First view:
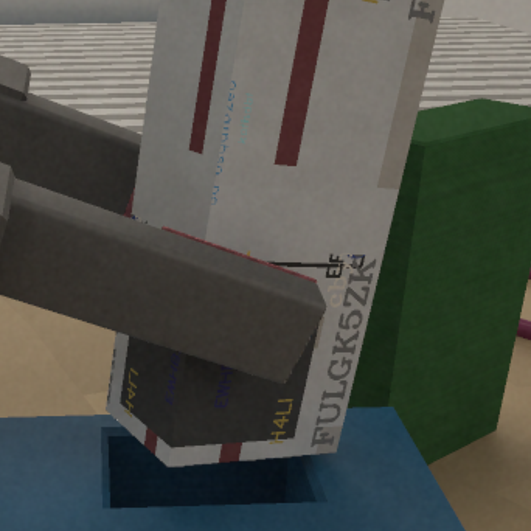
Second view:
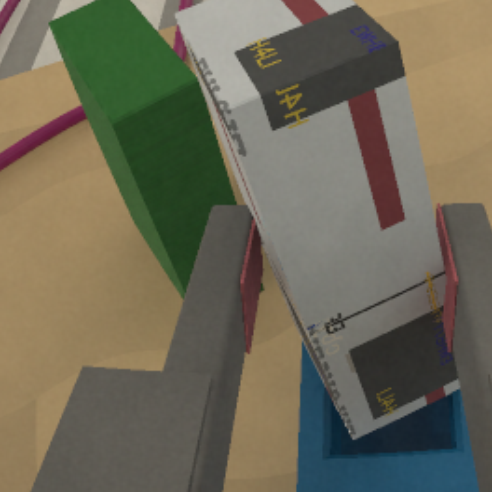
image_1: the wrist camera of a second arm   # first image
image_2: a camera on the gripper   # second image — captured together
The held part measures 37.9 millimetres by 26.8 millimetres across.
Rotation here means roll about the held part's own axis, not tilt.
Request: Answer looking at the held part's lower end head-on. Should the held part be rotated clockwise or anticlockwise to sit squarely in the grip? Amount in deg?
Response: Anticlockwise, 22°
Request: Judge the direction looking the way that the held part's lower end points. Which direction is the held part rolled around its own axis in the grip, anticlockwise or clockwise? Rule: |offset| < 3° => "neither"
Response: Anticlockwise
